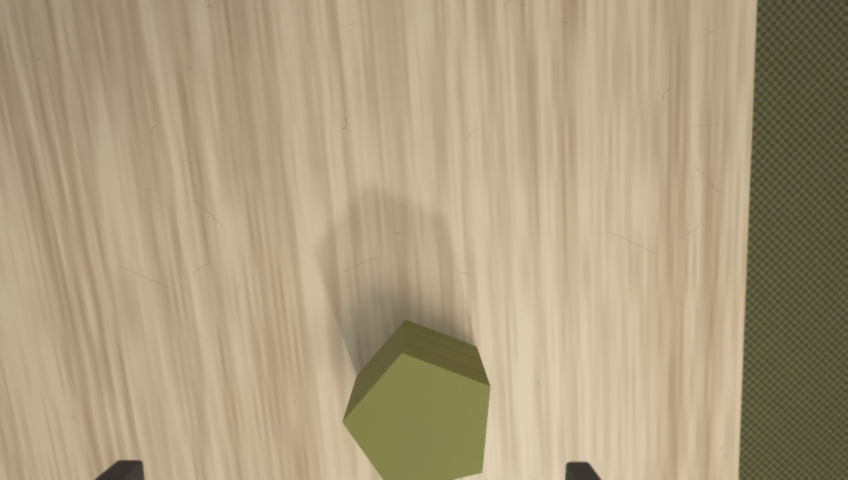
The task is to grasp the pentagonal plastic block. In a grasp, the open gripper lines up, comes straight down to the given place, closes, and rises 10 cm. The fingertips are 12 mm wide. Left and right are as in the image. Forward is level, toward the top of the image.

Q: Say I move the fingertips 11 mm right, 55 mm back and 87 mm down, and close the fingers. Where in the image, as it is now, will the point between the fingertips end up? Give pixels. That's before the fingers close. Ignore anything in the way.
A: [409, 455]

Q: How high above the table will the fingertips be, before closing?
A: 28 mm

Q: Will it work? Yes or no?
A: Yes
